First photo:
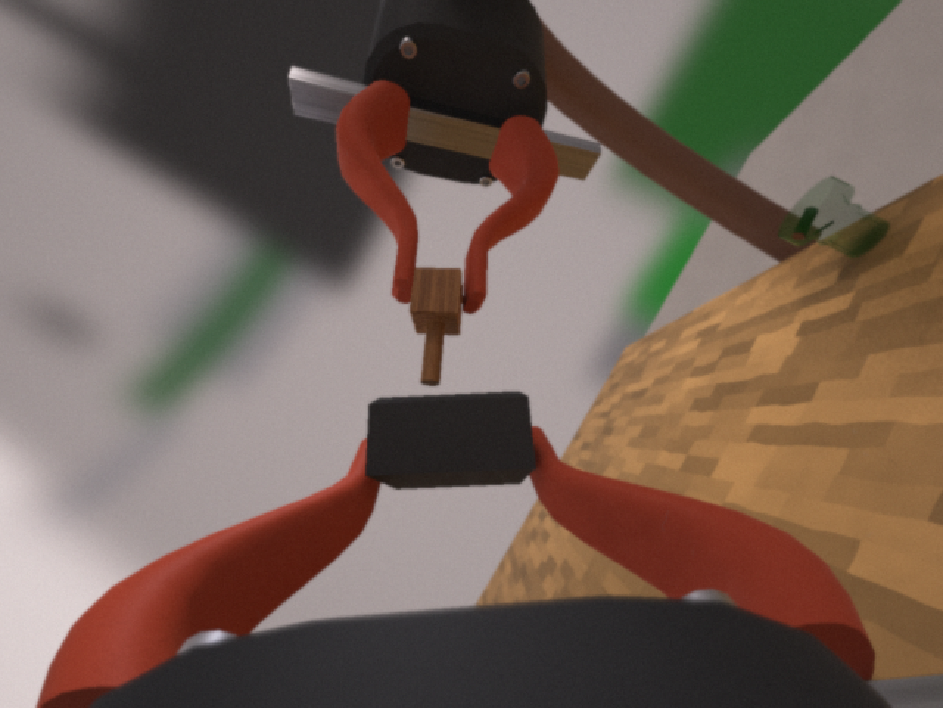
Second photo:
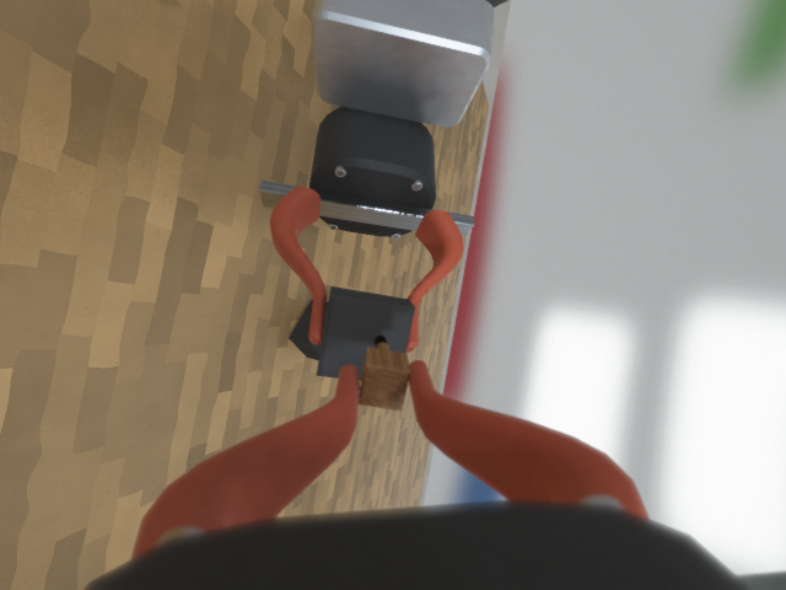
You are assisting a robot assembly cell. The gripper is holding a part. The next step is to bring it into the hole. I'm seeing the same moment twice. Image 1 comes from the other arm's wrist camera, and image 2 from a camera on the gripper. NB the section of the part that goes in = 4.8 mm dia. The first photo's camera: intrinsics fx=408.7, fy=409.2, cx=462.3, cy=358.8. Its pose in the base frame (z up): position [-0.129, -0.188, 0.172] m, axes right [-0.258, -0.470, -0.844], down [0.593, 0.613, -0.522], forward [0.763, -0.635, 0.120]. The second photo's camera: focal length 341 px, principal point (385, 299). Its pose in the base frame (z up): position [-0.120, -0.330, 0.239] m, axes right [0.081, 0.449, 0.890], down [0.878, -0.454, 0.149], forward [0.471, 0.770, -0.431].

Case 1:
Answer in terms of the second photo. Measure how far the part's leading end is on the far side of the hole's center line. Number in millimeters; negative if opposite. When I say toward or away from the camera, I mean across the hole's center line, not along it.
0.0

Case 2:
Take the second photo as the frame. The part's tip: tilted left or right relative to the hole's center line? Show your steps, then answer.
Tip at (382, 348)
30 mm back along its center line: (384, 389)
If it were straight, that would be at (395, 388)
The difference has a component of 10.6 px left
At about 3.66 px/mm, that's 10.6 / 3.66 = 2.9 mm
Its rear end leans asin(2.9 / 30) = 6° that way, so its tip points right
Answer: Right

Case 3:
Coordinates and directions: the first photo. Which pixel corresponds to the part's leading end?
(430, 383)

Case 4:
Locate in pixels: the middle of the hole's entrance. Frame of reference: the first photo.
(430, 411)

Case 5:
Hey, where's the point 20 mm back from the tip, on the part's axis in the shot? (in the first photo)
(437, 312)

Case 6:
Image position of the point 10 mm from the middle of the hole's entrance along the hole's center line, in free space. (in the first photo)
(430, 372)

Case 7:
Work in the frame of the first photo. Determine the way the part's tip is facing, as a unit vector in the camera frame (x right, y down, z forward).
[-0.06, 0.92, -0.39]

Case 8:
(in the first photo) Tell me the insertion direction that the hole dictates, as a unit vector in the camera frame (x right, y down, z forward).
[0.04, 0.93, -0.38]

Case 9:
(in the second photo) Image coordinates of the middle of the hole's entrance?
(380, 341)

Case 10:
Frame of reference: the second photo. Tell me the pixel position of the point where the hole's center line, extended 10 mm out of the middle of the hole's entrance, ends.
(383, 351)

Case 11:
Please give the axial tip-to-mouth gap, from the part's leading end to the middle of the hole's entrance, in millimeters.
7.3

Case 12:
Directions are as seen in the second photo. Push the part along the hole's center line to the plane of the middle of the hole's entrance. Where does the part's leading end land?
(380, 341)

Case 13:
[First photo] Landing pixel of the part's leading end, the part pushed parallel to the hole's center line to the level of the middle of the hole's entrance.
(430, 411)
